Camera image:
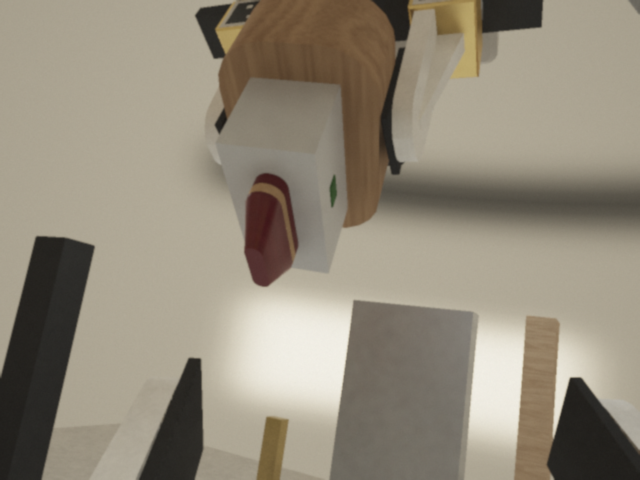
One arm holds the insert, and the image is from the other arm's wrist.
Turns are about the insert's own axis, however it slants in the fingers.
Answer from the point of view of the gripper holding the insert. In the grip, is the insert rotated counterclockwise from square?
Yes
